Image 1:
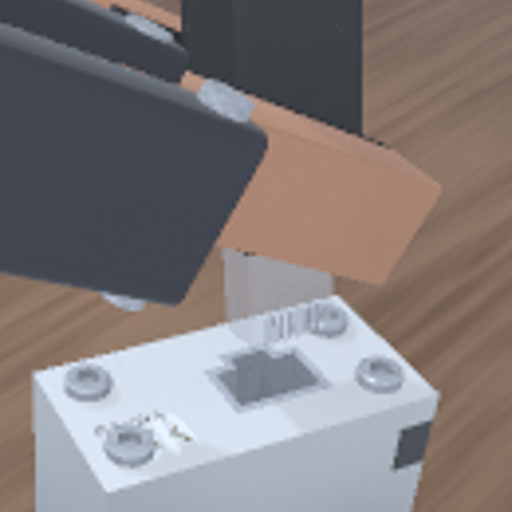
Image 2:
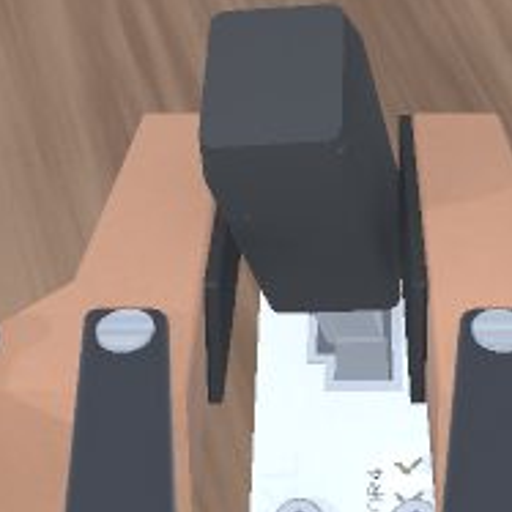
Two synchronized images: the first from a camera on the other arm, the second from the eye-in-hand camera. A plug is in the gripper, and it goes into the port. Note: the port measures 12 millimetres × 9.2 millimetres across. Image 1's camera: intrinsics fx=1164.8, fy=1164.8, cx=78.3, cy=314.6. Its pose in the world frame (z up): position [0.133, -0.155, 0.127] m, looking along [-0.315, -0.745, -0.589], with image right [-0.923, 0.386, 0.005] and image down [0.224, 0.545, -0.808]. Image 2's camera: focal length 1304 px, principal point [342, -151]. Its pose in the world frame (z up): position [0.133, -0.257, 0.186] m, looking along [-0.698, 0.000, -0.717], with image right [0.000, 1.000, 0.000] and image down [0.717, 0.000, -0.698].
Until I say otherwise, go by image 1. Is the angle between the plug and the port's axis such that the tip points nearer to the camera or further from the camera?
Nearer

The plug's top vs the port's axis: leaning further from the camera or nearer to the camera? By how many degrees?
Further, 5.3 deg

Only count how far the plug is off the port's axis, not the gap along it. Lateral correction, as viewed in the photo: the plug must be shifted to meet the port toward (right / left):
Left

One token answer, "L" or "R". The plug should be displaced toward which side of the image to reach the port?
L

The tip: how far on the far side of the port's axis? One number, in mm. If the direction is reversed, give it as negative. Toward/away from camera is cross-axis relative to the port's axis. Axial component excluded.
1

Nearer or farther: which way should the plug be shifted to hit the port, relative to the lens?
Nearer

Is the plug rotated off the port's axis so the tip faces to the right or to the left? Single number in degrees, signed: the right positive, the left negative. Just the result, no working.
8.0

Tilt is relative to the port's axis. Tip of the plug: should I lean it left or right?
Left.
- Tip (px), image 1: [279, 327]
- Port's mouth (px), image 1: [268, 378]
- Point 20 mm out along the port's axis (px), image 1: [284, 250]
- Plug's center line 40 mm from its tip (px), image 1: [269, 18]
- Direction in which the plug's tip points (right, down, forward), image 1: [0.11, 0.87, 0.49]
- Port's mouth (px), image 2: [363, 332]
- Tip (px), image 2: [356, 294]
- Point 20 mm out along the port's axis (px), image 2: [365, 255]
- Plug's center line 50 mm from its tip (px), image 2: [275, 81]
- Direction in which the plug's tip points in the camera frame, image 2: [0.15, 0.64, 0.75]
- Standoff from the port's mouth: 7 mm
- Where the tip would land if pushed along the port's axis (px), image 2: [356, 321]
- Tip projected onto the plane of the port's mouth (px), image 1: [273, 372]

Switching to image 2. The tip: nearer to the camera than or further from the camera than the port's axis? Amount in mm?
Further, 1 mm

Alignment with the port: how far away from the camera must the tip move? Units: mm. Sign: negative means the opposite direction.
-1
